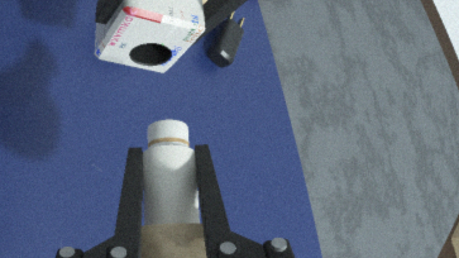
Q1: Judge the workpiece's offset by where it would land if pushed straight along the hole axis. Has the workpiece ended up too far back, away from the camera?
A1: No
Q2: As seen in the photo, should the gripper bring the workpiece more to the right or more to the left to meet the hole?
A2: It should bring it more to the left.
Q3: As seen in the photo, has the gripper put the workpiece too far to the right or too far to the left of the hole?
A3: It has put it too far to the right.
